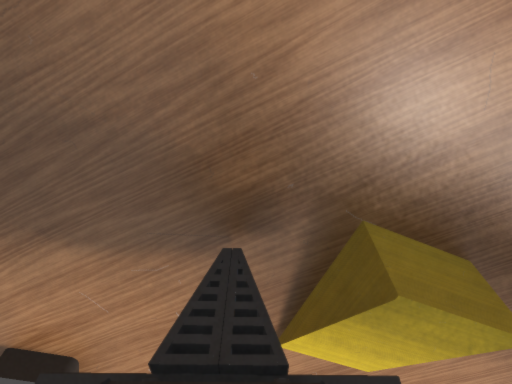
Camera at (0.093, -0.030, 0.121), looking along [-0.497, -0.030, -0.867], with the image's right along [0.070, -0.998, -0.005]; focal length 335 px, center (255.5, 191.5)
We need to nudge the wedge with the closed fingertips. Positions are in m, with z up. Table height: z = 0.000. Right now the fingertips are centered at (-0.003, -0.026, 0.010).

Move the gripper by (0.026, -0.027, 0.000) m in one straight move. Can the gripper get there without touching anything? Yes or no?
Yes
